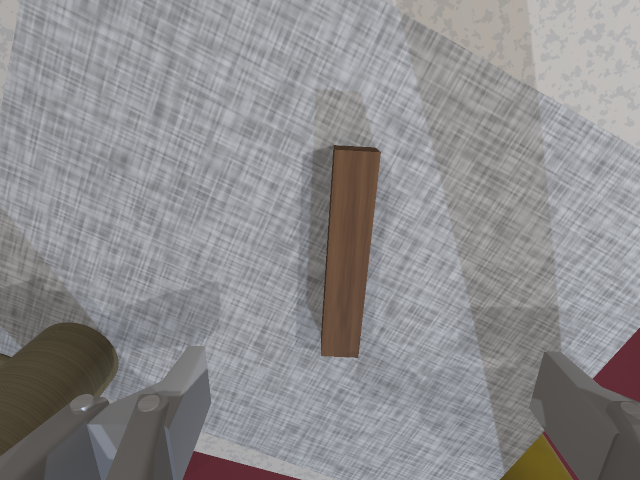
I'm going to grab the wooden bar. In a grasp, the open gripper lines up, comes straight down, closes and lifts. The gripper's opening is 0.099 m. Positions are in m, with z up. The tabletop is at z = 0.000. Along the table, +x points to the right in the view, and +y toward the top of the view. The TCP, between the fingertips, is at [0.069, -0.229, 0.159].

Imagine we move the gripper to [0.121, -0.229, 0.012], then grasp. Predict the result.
A finger hits the wooden bar on the way in.

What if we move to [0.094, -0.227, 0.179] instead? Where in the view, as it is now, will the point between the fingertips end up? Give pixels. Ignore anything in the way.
[485, 430]

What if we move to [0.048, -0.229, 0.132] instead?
[304, 328]
